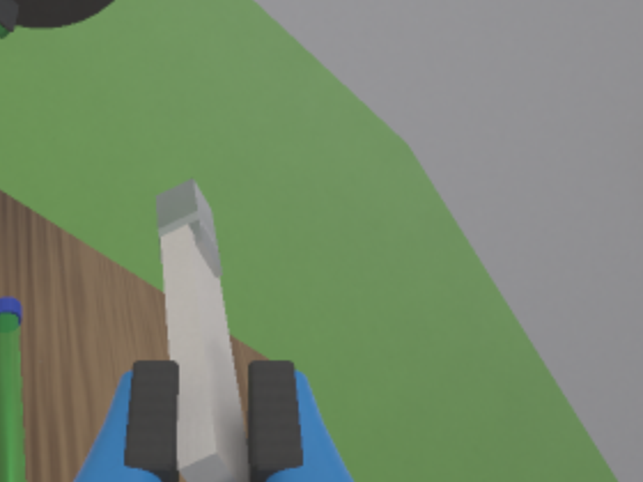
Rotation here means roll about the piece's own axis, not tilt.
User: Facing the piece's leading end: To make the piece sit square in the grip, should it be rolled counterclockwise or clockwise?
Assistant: Counterclockwise
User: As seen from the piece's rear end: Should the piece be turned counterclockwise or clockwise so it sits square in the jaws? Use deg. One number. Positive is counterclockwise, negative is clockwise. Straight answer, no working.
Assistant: -26
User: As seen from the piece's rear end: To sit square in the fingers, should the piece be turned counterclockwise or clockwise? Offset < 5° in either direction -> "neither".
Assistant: Clockwise
